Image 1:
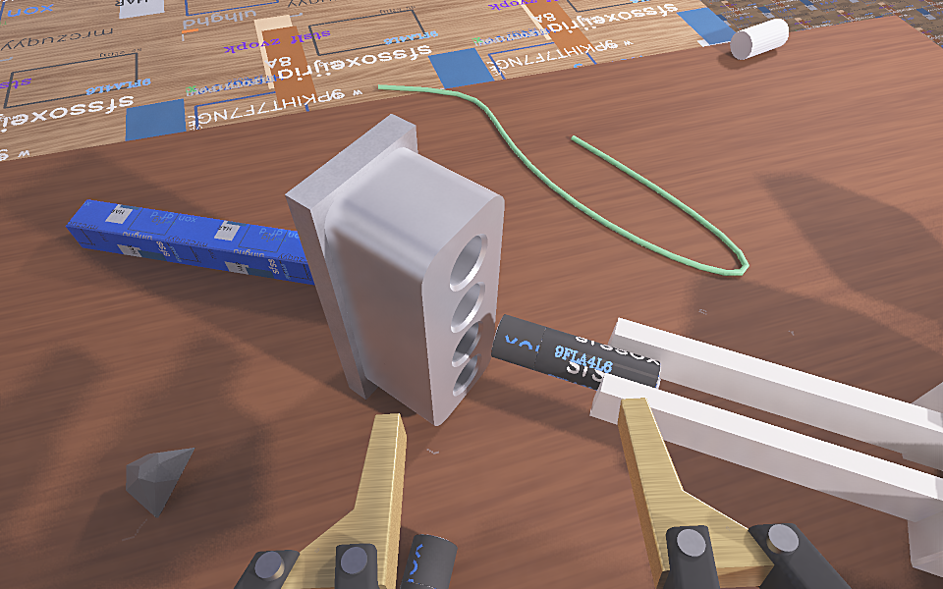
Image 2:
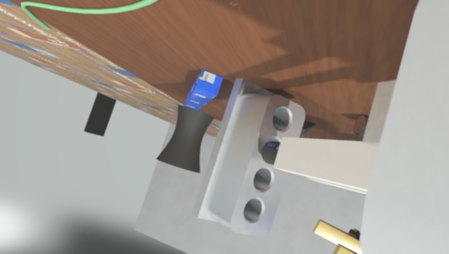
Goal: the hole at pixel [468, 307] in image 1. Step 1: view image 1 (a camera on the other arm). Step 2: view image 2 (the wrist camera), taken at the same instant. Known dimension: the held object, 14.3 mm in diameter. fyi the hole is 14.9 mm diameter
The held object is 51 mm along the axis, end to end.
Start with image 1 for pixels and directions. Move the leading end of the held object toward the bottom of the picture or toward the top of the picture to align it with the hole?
up
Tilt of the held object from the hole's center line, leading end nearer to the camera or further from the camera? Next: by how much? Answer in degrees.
9° nearer
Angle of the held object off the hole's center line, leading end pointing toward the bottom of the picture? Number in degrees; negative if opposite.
14
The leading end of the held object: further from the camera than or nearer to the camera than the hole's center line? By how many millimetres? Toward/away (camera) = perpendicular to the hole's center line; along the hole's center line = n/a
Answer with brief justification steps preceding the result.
Image 1: leading end at [497, 335], hole at [468, 307]
Image 2: leading end at [271, 152], hole at [263, 179]
Let g be the gap along the axis, d the offset away from image 1's camera, and s the offset downward in image 1
s ≈ 2.7 mm
In image 1 it looks 12.5 mm out along the axis: 0.94 g + 0.33 d = 12.5
In image 2 it looks -17.2 mm across the axis (down is positive): -0.85 d - 0.52 s = -17.2
Solving: g = 6.8 mm, d = 18.6 mm
So: 18.6 mm further
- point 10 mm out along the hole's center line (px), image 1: [496, 324]
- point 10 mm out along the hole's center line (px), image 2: [274, 183]
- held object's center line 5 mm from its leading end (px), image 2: [275, 153]
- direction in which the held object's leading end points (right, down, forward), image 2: [-0.32, 0.00, 0.95]
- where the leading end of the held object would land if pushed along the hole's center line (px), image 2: [264, 151]
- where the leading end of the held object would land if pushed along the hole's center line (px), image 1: [480, 324]
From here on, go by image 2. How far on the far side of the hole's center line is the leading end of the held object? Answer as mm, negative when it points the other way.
-6.3
